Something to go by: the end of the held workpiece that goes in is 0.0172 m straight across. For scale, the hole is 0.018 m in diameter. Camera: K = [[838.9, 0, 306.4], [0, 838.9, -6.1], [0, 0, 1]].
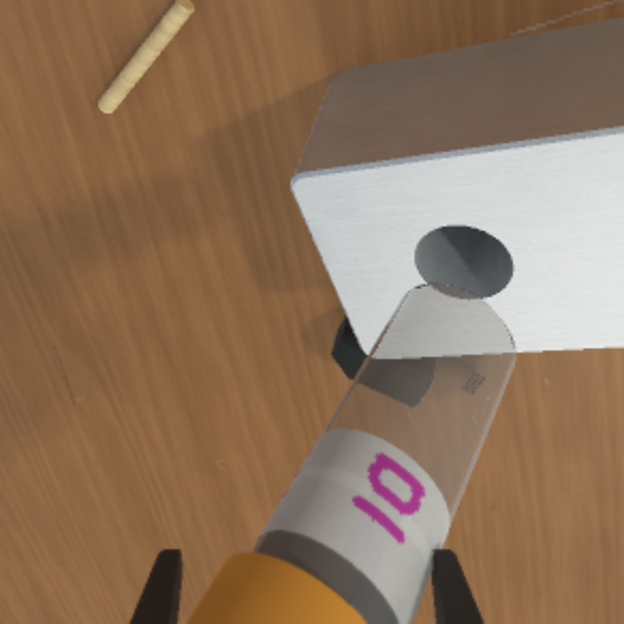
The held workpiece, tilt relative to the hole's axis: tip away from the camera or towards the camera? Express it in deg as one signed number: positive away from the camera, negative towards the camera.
+1

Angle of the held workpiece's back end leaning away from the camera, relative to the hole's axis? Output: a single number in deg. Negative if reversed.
-1

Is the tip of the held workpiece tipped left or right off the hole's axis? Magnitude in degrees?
right, 15°

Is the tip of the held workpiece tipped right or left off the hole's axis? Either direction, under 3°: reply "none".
right

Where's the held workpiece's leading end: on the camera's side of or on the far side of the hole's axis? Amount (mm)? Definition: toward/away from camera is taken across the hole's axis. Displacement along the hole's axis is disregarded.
camera's side, 19.5 mm

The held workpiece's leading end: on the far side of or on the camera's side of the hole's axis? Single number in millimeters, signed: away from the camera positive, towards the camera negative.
-19.5

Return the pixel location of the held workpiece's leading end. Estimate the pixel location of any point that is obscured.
[457, 329]

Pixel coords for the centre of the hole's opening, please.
[463, 263]

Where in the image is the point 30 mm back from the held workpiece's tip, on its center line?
[364, 517]

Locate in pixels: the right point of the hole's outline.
[513, 272]

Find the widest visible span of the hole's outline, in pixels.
101 px

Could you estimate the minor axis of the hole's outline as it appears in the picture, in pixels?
72 px

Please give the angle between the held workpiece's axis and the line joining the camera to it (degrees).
49°

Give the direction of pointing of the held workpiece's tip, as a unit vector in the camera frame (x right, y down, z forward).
[0.49, -0.39, 0.78]

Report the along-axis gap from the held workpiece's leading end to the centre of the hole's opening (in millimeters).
32.6 mm

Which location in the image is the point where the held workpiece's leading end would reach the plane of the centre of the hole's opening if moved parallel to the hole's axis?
[473, 180]
